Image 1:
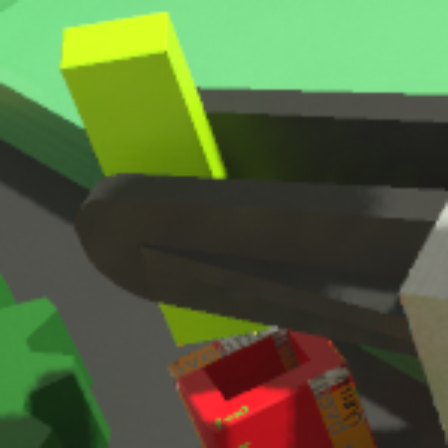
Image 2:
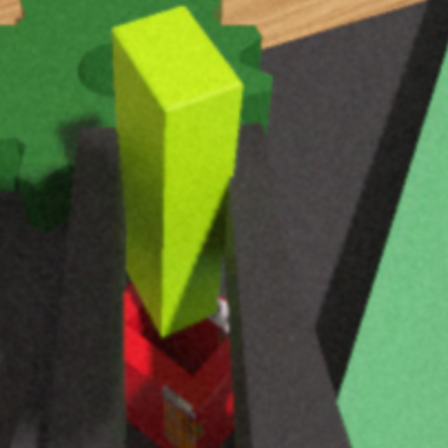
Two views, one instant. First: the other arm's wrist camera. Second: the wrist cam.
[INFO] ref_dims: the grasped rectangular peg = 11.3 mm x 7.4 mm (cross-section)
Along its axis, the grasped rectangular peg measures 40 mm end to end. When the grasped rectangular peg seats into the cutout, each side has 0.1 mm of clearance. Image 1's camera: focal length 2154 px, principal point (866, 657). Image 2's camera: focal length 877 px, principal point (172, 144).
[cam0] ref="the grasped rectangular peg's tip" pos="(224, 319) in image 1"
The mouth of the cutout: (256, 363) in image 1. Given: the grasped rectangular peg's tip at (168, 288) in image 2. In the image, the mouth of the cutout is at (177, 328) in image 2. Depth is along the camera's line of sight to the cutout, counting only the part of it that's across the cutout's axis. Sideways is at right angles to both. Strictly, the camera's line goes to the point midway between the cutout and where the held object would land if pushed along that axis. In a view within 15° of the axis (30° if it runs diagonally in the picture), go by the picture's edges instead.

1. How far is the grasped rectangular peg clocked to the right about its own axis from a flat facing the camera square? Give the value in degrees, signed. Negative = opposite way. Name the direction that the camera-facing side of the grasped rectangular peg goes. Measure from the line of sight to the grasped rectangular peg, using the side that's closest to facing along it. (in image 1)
-14

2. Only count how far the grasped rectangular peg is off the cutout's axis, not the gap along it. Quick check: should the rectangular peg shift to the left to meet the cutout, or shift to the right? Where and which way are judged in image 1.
It should shift to the right.

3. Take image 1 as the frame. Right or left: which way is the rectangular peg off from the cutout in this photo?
It's off to the left.

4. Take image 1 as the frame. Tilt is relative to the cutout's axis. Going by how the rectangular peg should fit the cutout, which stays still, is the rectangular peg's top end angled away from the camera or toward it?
The top end is angled 2 degrees away from the camera.

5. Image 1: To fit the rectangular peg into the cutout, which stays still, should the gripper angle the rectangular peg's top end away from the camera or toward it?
Angle the top end 2 degrees toward the camera.

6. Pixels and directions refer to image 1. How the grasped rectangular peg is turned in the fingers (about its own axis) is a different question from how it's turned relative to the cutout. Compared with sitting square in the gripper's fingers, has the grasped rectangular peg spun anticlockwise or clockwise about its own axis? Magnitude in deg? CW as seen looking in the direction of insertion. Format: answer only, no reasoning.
Anticlockwise, 25 degrees

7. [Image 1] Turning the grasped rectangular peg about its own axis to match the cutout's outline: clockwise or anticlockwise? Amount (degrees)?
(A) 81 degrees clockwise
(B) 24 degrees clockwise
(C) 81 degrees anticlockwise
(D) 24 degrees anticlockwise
D
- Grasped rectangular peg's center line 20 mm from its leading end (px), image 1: (172, 186)
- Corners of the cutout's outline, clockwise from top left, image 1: (201, 367), (285, 326), (311, 360), (226, 402)
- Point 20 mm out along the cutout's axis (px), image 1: (206, 241)
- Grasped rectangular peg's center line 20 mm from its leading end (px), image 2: (171, 189)
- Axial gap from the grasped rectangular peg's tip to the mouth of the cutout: 0.0083 m
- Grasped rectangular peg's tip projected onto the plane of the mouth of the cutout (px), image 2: (169, 320)
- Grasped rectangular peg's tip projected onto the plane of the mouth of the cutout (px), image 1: (244, 368)

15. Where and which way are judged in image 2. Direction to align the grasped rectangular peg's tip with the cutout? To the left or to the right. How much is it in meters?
Right, 0.0009 m
